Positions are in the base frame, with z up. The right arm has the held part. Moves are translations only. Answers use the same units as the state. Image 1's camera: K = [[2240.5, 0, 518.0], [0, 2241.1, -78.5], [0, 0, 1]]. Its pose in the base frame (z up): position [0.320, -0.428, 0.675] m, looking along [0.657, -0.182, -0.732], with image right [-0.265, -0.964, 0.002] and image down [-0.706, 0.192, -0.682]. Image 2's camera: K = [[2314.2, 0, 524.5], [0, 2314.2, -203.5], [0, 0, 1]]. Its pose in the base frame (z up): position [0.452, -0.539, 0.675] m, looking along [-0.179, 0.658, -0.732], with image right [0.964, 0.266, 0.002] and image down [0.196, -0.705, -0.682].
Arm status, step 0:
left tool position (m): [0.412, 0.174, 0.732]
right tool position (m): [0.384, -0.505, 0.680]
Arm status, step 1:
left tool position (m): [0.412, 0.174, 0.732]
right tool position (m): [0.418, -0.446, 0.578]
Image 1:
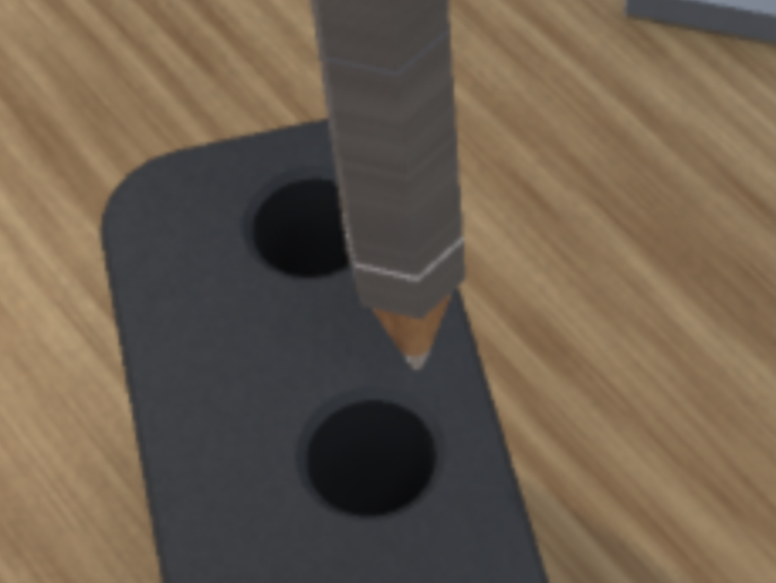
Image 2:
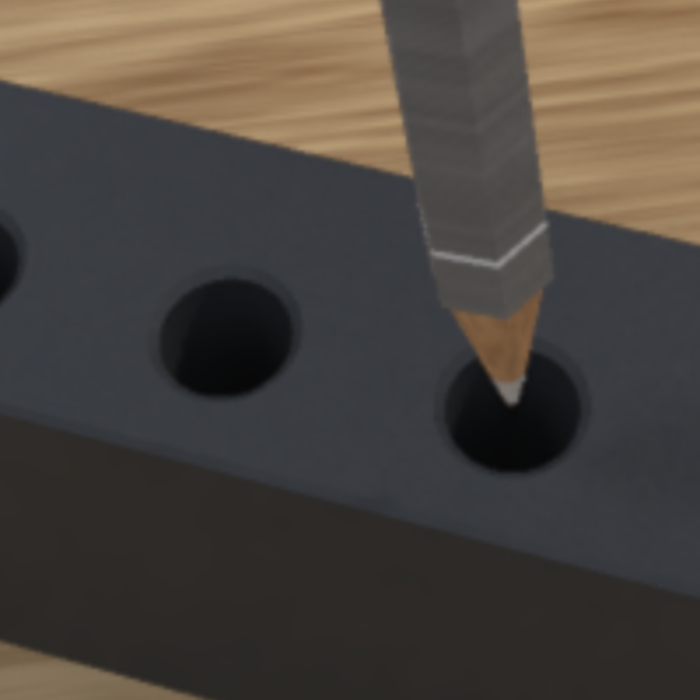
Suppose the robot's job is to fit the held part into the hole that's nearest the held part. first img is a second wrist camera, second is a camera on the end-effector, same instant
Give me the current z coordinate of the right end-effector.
0.578 m

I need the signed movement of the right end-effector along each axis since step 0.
[0.034, 0.059, -0.102]

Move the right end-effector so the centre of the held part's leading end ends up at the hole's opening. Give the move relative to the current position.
[-0.001, 0.005, -0.011]
